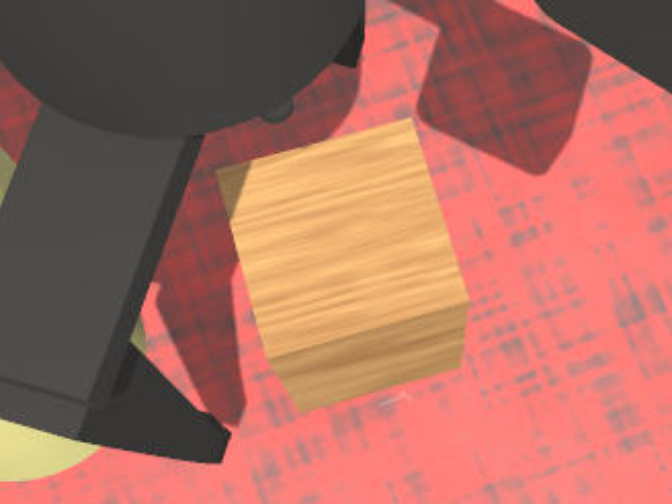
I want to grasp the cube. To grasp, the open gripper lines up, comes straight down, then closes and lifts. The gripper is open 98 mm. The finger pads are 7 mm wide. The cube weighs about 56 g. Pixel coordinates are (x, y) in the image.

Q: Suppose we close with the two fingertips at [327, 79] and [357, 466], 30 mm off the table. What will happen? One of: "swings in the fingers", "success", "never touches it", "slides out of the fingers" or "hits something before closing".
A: success
